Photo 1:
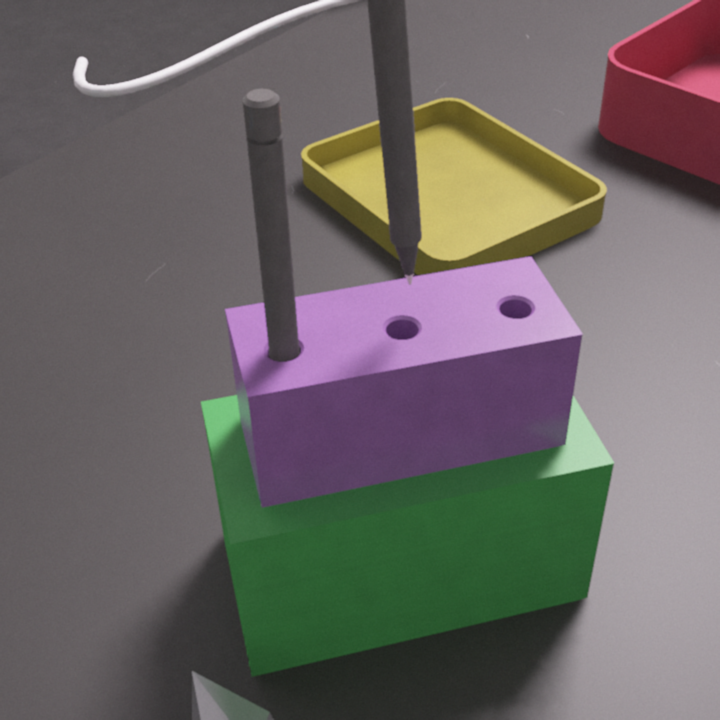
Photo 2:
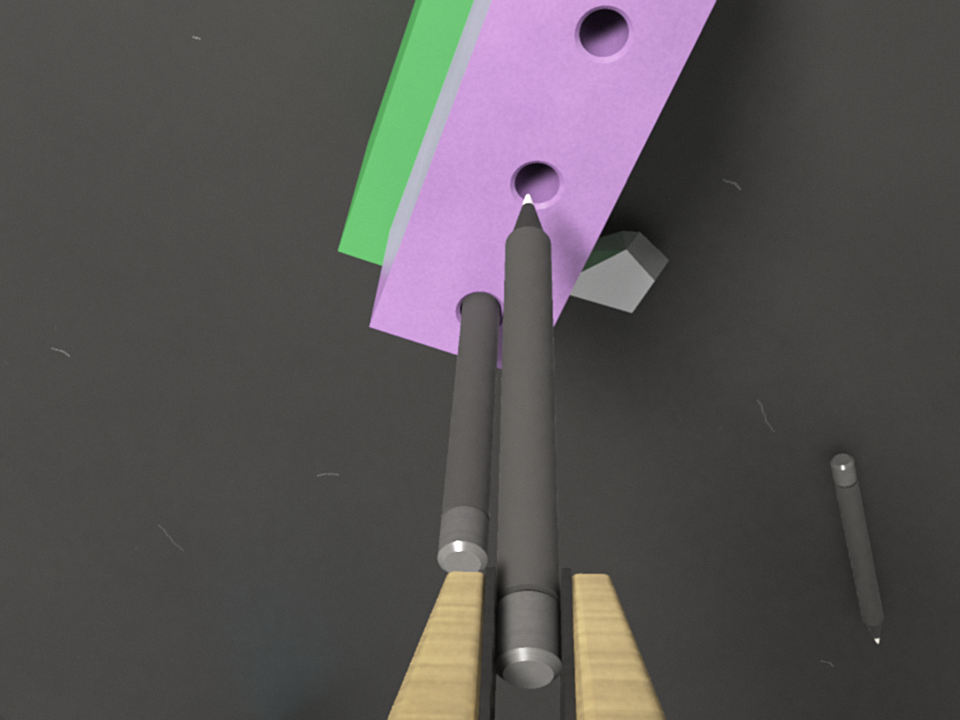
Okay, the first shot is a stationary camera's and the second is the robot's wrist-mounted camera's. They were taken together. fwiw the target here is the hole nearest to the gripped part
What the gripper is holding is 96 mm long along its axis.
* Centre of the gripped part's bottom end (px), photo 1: (409, 284)
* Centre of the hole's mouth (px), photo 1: (402, 327)
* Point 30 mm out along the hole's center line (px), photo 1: (402, 228)
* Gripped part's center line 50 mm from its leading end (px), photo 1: (395, 108)
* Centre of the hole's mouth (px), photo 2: (537, 185)
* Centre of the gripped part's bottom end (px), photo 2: (528, 196)
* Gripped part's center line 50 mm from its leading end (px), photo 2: (528, 390)
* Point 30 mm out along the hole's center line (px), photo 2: (537, 270)
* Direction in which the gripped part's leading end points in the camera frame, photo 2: [0.03, -0.67, 0.74]
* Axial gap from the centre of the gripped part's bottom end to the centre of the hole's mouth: 11.2 mm
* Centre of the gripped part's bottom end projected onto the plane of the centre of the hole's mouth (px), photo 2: (528, 167)
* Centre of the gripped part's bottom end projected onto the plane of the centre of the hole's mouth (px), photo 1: (409, 318)
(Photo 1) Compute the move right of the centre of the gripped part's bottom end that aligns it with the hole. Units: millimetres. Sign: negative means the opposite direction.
-1.9
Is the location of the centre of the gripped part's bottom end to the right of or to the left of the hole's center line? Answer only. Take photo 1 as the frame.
Right
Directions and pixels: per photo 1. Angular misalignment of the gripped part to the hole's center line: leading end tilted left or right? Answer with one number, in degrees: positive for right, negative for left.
+4
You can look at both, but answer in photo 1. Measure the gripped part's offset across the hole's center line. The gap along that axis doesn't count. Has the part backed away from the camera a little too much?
Yes
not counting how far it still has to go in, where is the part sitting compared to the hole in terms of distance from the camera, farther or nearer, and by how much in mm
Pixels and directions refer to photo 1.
farther, 3.5 mm
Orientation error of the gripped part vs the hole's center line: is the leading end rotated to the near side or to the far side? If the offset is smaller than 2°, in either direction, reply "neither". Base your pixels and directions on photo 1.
Far side
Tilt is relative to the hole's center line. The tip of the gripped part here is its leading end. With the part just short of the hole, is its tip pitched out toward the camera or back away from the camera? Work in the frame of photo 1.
Back away from the camera
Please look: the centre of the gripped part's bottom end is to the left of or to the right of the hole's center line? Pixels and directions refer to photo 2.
Left
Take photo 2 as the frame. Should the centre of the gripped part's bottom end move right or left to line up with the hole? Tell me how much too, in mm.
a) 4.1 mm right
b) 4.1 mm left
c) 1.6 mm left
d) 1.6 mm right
d
